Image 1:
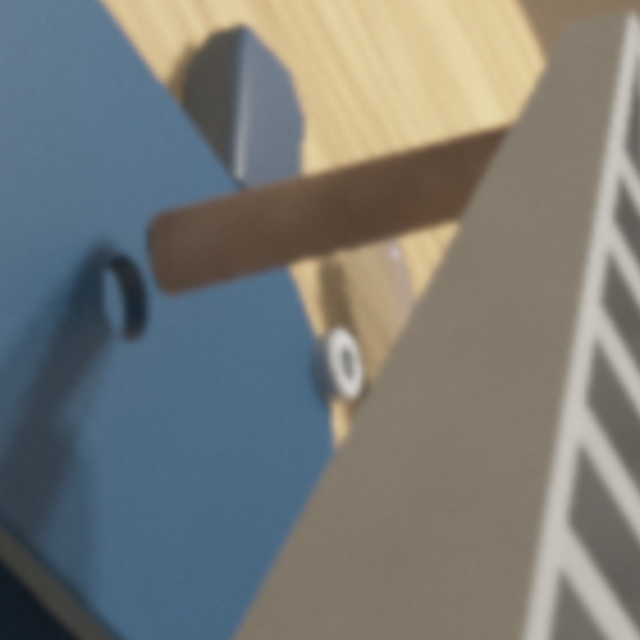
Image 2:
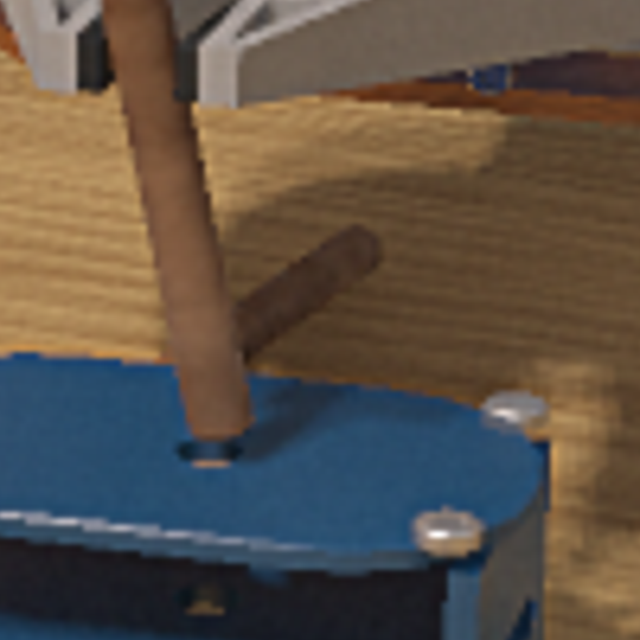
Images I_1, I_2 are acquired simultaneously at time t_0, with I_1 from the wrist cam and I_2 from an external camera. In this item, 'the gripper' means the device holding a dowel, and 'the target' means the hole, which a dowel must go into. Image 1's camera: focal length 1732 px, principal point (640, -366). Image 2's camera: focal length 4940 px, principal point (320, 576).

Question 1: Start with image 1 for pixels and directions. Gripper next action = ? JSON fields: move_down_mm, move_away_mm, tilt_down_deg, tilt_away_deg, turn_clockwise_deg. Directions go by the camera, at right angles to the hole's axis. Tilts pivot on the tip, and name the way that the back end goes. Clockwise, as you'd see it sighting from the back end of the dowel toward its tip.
{"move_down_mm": 2.4, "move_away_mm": 0.1, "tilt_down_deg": -2, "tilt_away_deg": -12, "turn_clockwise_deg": 0}
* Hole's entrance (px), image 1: (127, 297)
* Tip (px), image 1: (158, 256)
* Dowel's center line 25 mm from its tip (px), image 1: (472, 174)
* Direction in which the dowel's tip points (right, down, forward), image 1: [-0.97, 0.23, -0.06]
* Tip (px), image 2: (222, 427)
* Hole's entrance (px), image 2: (209, 451)
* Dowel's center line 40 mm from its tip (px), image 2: (144, 45)
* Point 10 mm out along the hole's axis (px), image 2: (210, 354)
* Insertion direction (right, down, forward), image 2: [-0.03, 0.92, 0.39]
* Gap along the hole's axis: 3.2 mm
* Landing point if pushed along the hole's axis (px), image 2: (221, 458)
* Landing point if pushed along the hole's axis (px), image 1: (120, 266)
